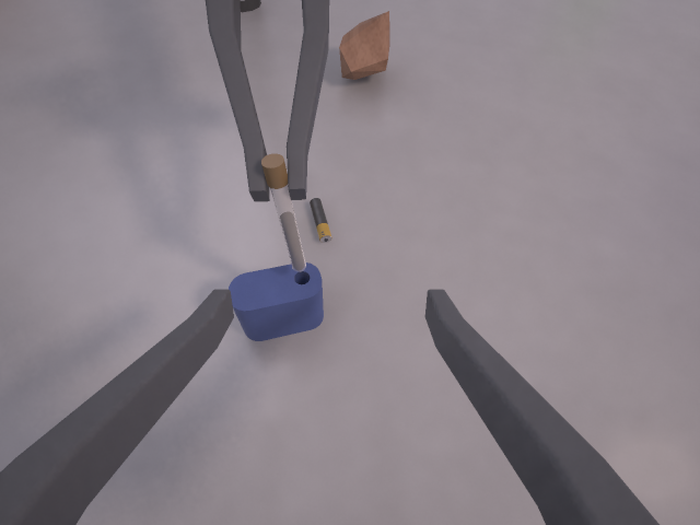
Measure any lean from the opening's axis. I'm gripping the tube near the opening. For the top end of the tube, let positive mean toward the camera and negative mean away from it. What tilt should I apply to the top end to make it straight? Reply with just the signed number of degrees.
3
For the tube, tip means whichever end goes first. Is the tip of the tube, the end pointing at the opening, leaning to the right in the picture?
Yes
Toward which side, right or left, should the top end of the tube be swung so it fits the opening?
right
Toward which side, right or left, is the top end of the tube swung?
left
